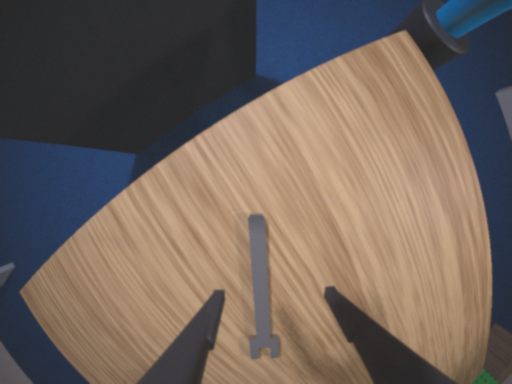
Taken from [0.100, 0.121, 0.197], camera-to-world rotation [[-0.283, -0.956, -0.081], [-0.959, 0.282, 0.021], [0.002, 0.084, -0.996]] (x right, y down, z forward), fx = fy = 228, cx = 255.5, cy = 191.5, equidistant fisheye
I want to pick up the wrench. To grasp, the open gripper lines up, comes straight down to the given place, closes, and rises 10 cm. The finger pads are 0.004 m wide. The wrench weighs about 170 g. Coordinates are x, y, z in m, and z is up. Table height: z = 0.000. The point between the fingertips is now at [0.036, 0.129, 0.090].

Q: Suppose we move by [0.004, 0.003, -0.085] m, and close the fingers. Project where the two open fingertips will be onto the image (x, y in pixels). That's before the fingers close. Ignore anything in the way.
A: [232, 242] and [292, 241]

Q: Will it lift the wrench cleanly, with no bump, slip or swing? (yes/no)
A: yes

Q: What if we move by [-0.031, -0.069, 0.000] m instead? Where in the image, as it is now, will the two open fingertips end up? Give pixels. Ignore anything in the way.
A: [356, 303] and [424, 288]

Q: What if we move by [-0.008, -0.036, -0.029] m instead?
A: [287, 268] and [362, 262]
